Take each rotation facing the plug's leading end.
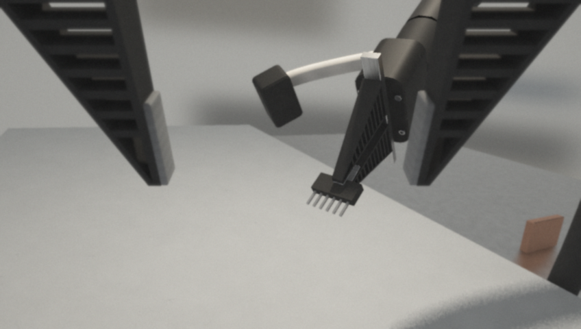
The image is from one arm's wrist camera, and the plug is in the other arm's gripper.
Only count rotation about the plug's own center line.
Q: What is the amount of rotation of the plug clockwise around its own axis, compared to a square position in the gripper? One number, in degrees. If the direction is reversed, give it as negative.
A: -5

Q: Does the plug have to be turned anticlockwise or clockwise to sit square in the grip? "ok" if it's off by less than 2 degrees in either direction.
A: Clockwise
